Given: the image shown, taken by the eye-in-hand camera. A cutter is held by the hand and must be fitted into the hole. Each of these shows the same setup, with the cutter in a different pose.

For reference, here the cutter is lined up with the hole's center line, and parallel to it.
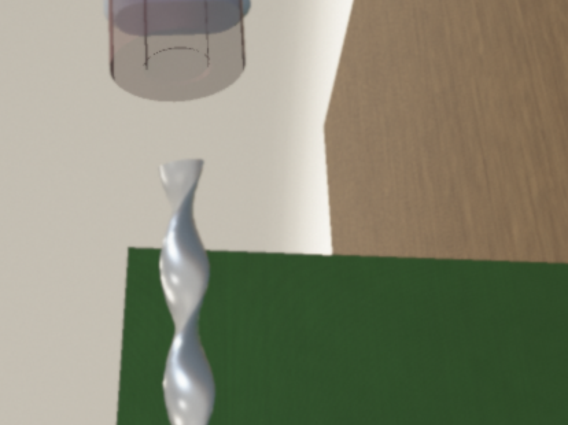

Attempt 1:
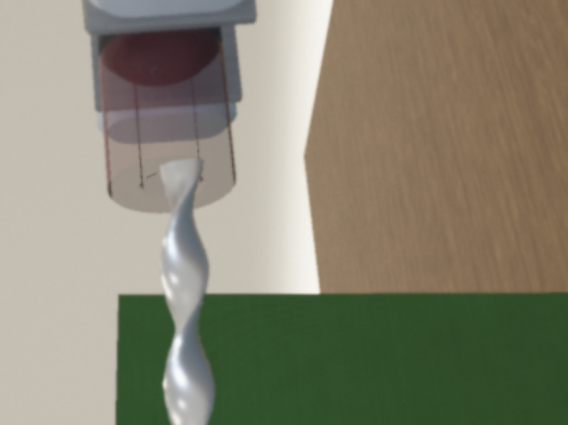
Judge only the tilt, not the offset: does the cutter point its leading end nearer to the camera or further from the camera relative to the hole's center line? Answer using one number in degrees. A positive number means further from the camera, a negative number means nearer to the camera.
-2
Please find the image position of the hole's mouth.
(171, 186)
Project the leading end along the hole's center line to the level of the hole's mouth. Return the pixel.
(180, 153)

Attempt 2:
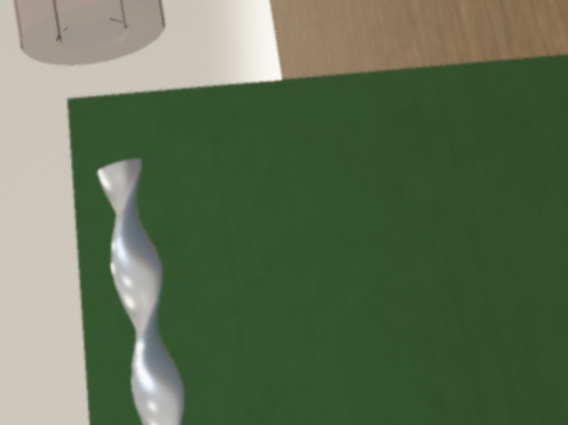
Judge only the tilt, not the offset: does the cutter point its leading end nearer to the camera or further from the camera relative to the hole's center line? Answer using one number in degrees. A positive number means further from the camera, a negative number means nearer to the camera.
9
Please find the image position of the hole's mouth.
(93, 36)
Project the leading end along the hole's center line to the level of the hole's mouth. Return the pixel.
(101, 51)
